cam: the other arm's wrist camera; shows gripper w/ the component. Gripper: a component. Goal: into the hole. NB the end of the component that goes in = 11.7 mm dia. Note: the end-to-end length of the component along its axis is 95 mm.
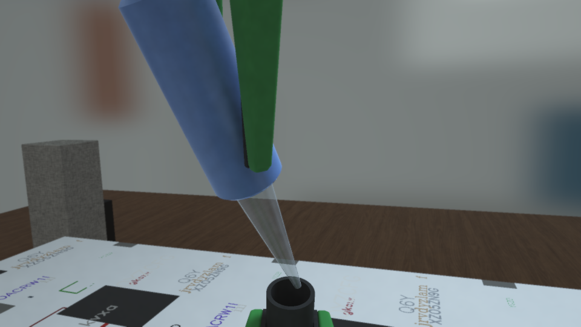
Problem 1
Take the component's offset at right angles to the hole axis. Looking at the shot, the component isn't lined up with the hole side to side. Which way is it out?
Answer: Right

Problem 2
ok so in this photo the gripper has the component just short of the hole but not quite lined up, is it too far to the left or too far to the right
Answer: too far to the right

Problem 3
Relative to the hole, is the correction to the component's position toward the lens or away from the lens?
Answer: Away from the lens

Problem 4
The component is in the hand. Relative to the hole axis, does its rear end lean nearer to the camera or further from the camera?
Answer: Nearer

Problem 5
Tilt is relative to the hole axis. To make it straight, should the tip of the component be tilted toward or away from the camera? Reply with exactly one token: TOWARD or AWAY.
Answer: TOWARD

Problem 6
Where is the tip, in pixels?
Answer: (297, 286)

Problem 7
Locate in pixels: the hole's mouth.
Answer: (290, 292)

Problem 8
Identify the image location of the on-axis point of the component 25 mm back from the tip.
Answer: (272, 229)

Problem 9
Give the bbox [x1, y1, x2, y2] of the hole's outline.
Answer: [270, 279, 310, 306]

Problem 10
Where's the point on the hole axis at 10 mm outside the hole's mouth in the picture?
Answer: (291, 268)

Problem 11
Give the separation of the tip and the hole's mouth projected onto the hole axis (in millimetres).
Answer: 7

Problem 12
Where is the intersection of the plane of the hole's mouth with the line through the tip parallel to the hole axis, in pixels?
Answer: (297, 302)
